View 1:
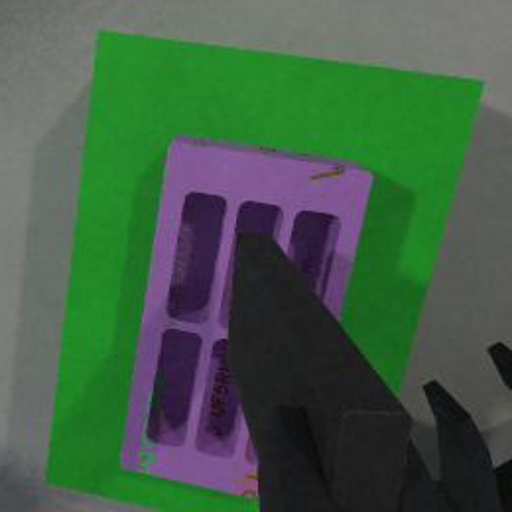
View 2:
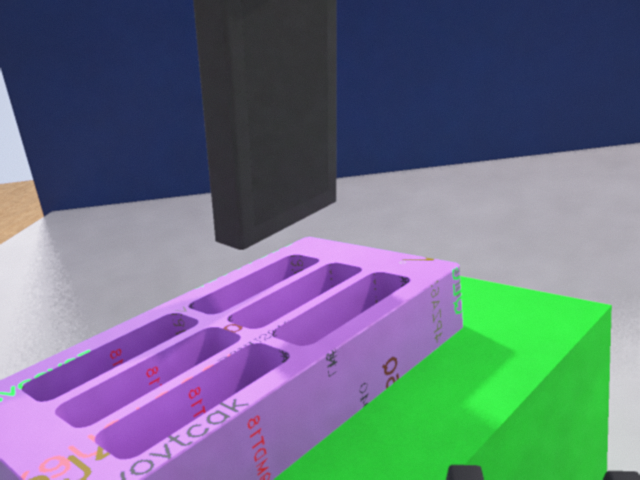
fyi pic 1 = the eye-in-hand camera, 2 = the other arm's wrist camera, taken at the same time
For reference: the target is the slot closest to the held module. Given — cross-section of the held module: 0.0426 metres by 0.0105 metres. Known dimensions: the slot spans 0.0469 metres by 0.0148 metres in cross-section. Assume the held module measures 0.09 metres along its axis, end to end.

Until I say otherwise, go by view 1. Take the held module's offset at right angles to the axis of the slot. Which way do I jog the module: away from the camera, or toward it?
toward

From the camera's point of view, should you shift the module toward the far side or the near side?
The near side

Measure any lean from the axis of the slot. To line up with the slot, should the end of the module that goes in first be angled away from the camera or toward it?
away

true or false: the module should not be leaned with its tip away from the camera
false

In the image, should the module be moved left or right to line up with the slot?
Right

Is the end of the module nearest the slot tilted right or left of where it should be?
left

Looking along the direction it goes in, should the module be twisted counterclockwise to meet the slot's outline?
No.

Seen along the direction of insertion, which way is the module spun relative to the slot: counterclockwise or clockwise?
It's spun counterclockwise.

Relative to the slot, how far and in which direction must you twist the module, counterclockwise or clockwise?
Twist it 6° clockwise.
